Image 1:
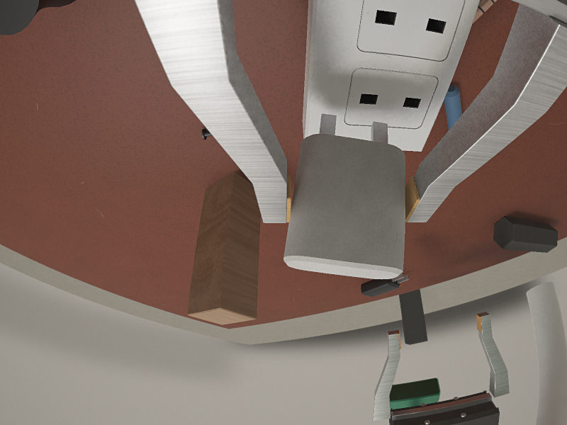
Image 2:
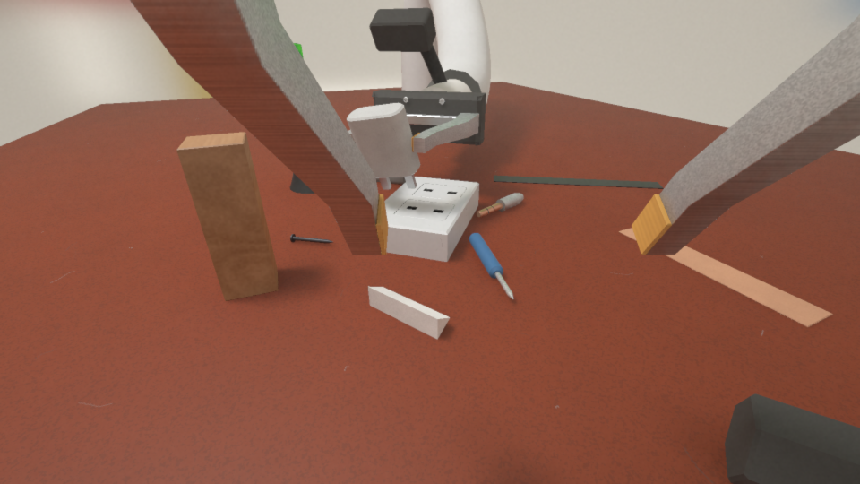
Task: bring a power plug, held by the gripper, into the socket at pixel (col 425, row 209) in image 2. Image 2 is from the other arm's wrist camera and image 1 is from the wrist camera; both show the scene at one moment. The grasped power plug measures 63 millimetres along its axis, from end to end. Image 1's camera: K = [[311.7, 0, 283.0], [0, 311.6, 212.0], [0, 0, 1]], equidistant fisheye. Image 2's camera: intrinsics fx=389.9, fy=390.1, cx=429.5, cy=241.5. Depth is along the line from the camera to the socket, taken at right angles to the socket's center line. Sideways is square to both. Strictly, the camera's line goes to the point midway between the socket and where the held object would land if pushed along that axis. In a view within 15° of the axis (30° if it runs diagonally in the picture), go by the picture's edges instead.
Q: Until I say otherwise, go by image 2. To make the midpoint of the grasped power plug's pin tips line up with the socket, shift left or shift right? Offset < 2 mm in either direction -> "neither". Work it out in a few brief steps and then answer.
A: Tip at (399, 188), socket at (425, 209)
Gap along the axis ≈ 15.9 mm
Pushed straight in, it lands at (400, 206)
Its miss has a component of 24.0 px left
Scale that way ≈ 1.25 px/mm
Offset = 24.0 / 1.25 = 19.2 mm
Final answer: right
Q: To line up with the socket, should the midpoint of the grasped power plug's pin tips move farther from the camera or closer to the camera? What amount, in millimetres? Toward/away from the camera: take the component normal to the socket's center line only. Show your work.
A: Image 2: tip at (399, 188), socket at (425, 209)
Image 1: tip at (354, 120), socket at (390, 100)
Let g be the gap along the axis, d the offset away from image 2's camera, and s the offset to the right in image 2
s ≈ -19.2 mm
In image 2 it looks 17.2 mm out along the axis: 0.92 g + 0.4 d + 0.01 s = 17.2
In image 1 it looks 2.2 mm out along the axis: 0.64 g - 0.76 d + 0.13 s = 2.2
Solving: g = 15.8 mm, d = 7.1 mm
Final answer: 7.1 mm closer
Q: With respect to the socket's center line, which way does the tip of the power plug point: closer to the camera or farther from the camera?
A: farther
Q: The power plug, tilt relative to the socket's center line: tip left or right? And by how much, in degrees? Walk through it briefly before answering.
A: Tip at (399, 188)
50 mm back along its center line: (380, 128)
If it were straight, that would be at (396, 122)
The difference has a component of 15.9 px left
At about 1.4 px/mm, that's 15.9 / 1.4 = 11.4 mm
Its back end leans asin(11.4 / 50) = 13° that way, so its tip points right
Final answer: 13° right
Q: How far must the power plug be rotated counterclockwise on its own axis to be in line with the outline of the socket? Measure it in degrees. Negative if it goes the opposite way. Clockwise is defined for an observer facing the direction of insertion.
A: 0
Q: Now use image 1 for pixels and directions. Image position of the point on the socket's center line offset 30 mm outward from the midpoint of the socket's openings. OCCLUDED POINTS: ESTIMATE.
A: (407, 145)
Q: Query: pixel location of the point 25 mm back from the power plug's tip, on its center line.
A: (351, 172)
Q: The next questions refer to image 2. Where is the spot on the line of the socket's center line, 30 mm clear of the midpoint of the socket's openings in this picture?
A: (424, 173)
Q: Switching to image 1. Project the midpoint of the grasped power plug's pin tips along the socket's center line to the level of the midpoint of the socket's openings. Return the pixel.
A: (348, 98)
